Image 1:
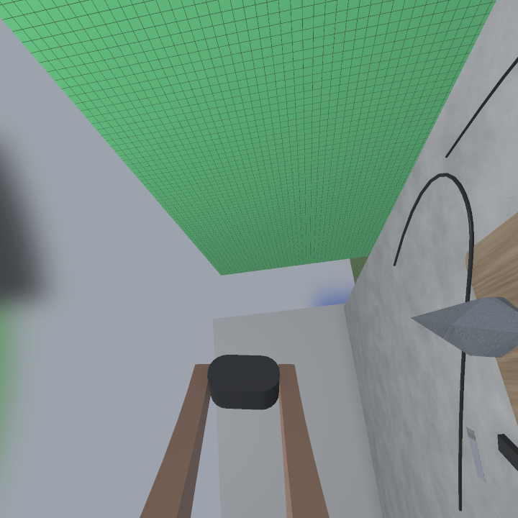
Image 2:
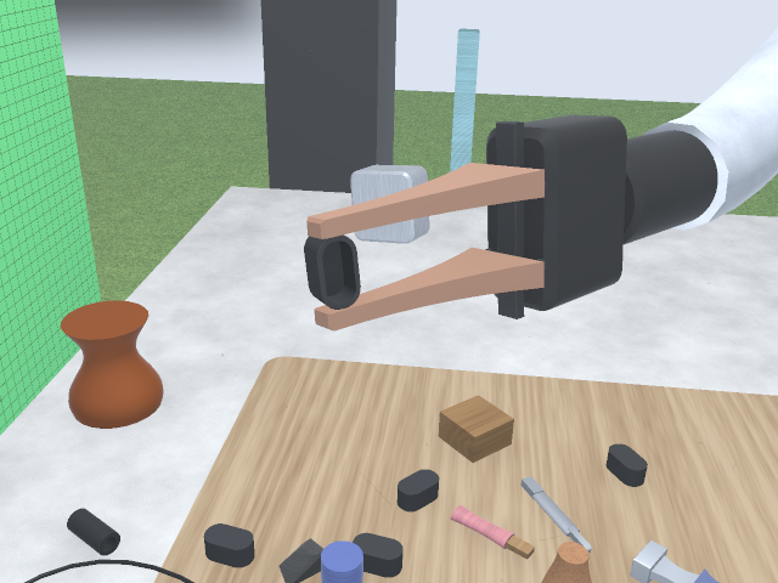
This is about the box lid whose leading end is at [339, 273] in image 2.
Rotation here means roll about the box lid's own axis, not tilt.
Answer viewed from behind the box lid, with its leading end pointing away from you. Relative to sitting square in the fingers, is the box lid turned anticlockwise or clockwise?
clockwise
